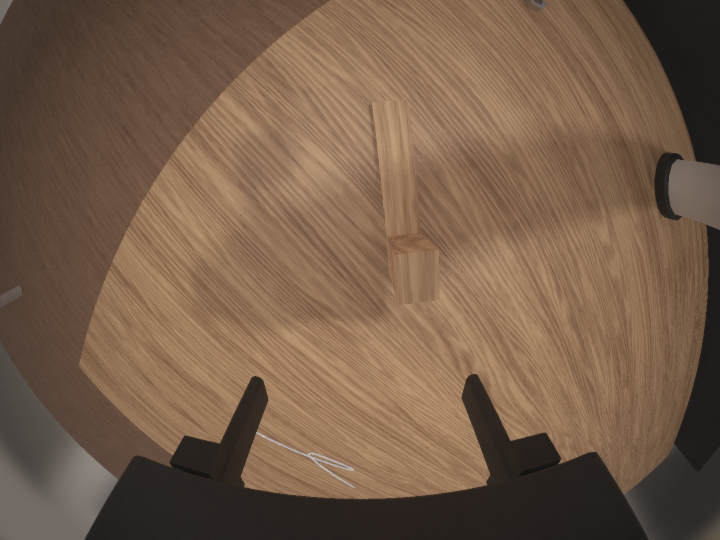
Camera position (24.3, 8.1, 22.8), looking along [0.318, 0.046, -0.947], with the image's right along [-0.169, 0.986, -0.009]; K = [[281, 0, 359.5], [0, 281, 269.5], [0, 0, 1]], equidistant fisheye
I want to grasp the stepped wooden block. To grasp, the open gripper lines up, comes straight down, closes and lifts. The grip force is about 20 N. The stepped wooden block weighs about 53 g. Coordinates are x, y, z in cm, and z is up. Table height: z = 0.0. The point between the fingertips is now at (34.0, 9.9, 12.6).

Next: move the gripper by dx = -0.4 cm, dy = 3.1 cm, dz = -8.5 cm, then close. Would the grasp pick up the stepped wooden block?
No
